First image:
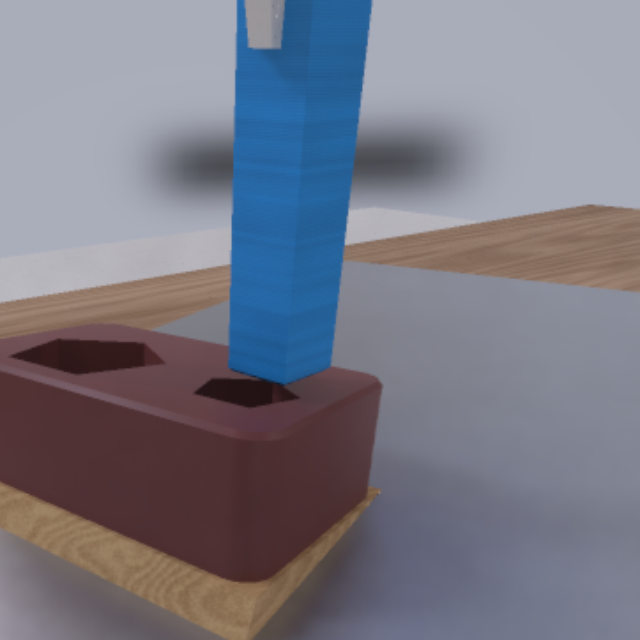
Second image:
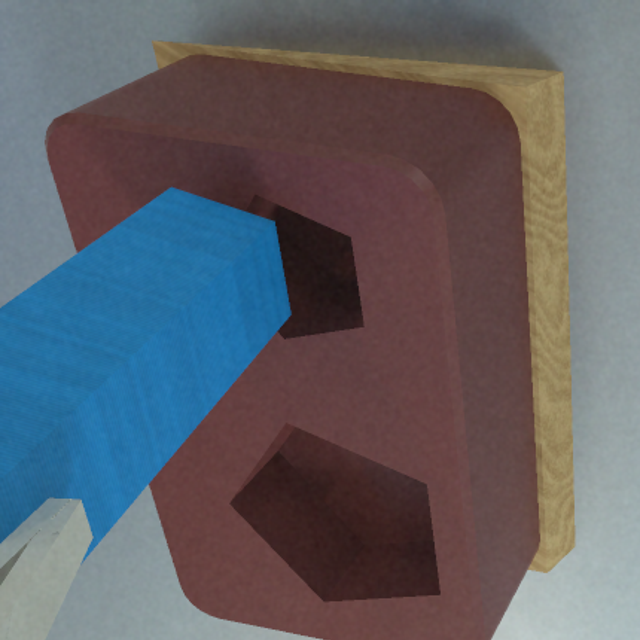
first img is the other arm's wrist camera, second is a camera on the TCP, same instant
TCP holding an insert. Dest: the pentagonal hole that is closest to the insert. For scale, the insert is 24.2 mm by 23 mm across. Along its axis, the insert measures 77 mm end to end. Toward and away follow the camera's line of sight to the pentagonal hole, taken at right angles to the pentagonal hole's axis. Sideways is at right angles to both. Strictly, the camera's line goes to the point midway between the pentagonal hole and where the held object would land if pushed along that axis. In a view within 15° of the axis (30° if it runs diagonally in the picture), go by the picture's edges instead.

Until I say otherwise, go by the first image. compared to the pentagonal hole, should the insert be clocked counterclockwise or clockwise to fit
clockwise

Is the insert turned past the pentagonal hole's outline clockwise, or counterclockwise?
counterclockwise

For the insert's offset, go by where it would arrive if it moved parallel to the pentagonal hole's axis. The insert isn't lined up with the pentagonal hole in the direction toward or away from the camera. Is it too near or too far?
Too far

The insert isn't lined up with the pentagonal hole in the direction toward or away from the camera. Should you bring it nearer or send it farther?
Nearer

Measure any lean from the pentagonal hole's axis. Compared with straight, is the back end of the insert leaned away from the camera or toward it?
Toward the camera

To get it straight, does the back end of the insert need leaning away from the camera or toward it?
Away from the camera

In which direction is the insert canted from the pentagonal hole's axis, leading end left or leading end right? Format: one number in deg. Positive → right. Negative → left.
1.3
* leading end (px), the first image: (277, 364)
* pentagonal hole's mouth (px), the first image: (245, 391)
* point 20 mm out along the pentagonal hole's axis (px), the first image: (251, 306)
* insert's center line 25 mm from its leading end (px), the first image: (284, 262)
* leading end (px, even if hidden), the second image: (218, 263)
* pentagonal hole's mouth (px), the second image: (294, 273)
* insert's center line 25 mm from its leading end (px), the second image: (142, 333)
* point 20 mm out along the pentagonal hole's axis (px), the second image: (221, 335)
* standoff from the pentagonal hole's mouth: 5.3 mm
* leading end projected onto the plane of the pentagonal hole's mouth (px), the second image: (237, 248)
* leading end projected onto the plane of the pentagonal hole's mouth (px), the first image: (275, 385)
